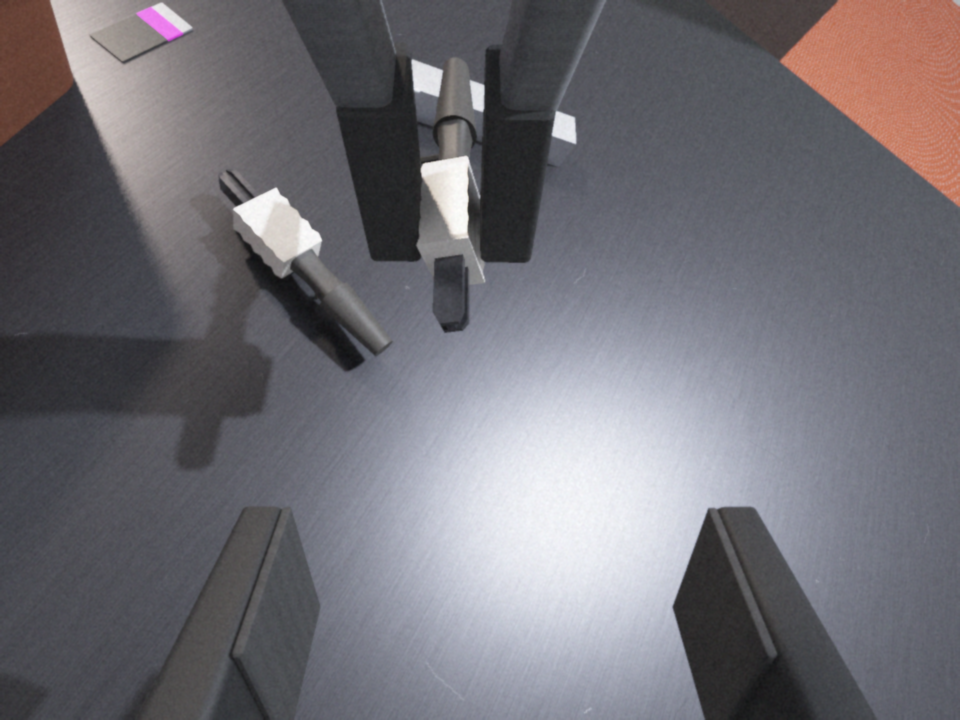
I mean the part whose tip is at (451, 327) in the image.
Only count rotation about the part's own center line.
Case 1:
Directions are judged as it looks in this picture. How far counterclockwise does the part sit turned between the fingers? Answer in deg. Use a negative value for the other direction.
+14
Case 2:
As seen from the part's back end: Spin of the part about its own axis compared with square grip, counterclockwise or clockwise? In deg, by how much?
Clockwise, 14°
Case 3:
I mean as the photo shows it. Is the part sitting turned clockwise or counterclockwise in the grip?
Counterclockwise
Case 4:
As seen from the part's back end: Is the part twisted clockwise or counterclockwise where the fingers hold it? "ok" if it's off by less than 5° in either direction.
Clockwise
